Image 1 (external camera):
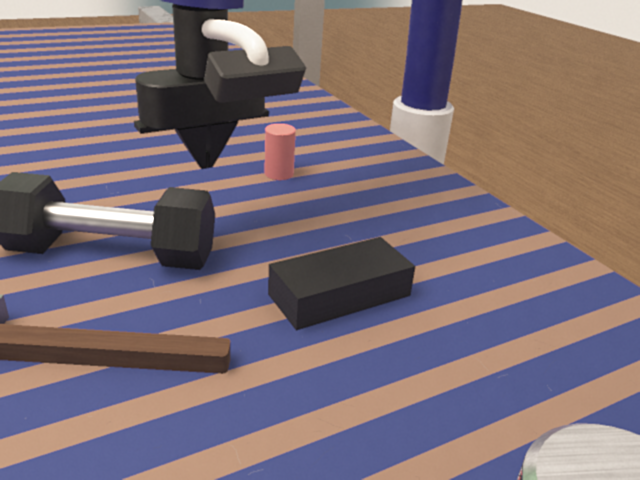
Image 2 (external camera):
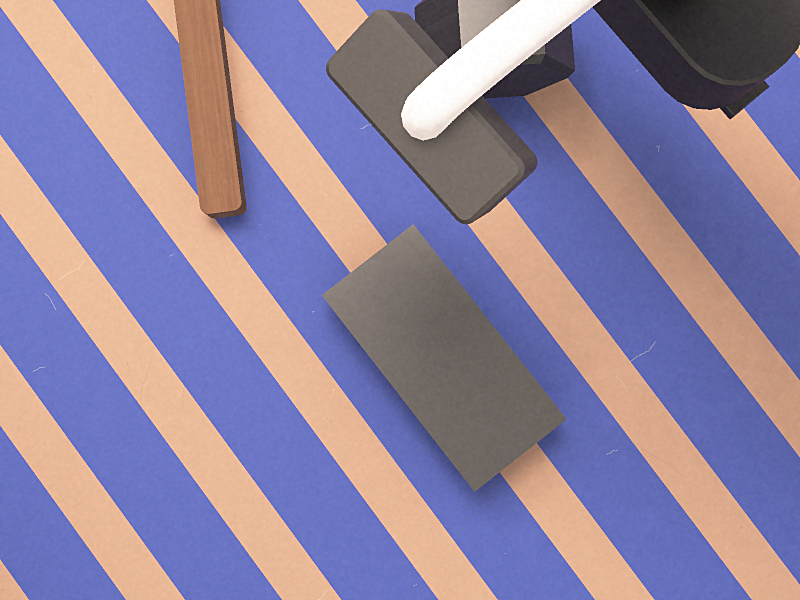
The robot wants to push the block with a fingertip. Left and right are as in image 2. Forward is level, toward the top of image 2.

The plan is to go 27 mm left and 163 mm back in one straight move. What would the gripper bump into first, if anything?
Nothing
